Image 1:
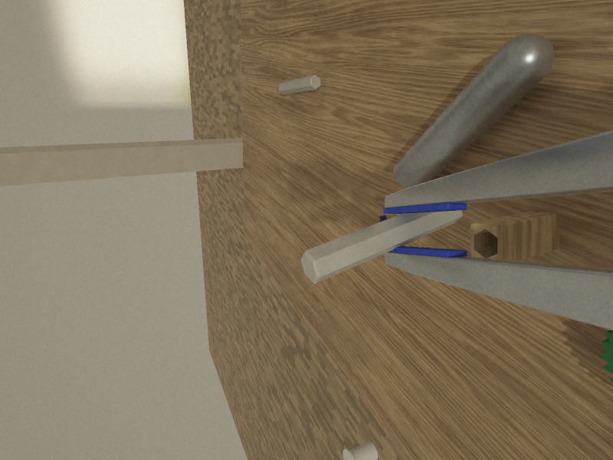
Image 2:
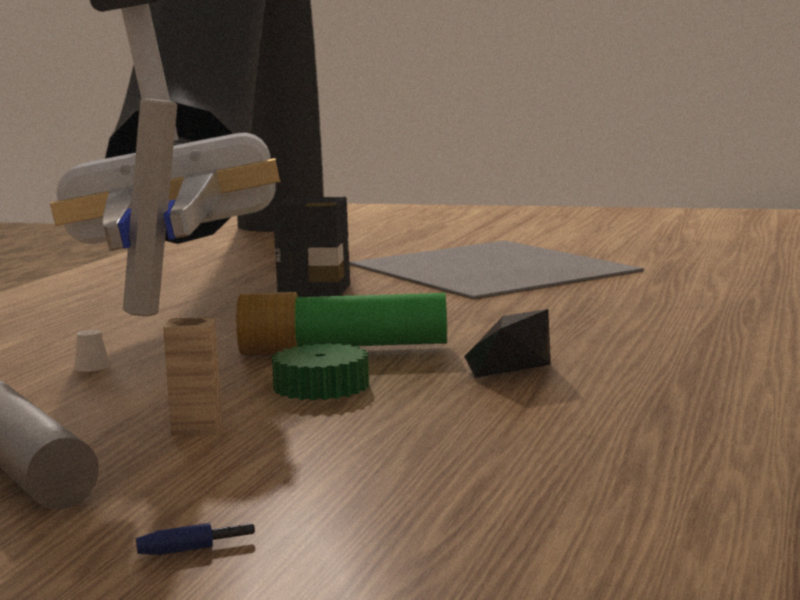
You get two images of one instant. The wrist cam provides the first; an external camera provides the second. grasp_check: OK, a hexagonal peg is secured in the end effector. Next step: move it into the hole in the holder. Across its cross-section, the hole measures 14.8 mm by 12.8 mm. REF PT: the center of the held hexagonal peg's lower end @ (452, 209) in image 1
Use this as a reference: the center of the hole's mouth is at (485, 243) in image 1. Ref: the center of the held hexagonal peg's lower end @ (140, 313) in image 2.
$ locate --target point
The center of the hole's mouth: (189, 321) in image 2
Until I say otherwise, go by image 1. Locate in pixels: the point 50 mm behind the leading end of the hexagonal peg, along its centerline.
(375, 240)
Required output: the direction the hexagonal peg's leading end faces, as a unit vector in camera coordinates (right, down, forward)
[0.85, -0.30, 0.43]
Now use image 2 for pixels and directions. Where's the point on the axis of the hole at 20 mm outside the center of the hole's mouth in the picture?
(186, 274)
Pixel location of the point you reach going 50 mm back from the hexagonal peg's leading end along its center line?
(151, 188)
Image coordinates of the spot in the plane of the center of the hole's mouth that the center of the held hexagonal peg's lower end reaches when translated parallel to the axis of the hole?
(141, 330)
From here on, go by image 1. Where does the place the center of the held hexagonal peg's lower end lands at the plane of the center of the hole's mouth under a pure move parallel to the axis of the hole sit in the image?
(462, 207)
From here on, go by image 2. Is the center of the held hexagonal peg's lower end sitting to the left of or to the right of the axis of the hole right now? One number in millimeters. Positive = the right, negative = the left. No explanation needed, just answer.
-19.3
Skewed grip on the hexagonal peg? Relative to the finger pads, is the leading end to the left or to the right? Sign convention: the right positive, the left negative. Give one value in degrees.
-18
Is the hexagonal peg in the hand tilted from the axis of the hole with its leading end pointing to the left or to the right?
left
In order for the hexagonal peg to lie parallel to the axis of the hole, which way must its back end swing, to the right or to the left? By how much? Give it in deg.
left, 9°
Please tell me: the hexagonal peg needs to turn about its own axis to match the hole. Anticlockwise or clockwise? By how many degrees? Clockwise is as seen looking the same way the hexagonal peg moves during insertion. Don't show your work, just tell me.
clockwise, 6°
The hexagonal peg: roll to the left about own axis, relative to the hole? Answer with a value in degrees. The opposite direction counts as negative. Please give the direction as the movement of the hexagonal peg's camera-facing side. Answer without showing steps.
-6
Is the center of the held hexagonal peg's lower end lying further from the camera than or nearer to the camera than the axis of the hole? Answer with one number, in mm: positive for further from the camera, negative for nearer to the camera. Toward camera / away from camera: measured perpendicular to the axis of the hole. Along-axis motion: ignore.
-9.6
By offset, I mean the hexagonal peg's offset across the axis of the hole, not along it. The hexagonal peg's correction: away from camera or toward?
Away from the camera.
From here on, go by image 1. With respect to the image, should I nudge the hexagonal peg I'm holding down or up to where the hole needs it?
down
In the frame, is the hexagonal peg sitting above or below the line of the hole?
Above
